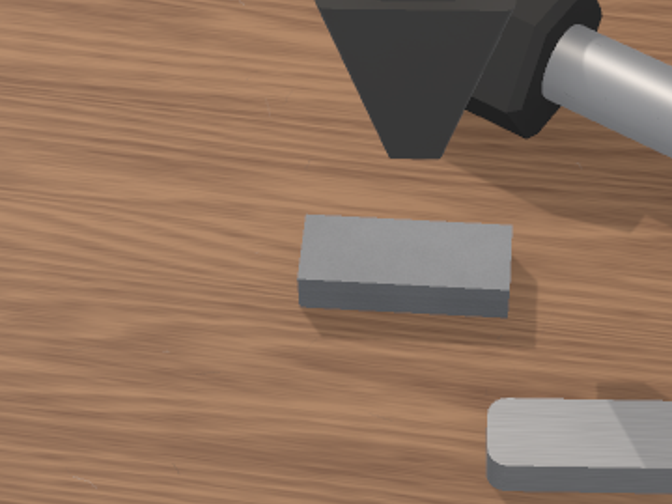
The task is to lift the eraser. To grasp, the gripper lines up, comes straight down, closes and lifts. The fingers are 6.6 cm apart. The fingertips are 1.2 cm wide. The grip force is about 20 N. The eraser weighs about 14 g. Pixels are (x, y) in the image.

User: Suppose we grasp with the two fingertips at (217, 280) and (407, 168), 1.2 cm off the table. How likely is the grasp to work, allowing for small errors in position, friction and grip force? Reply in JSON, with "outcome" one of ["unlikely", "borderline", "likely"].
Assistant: {"outcome": "unlikely"}
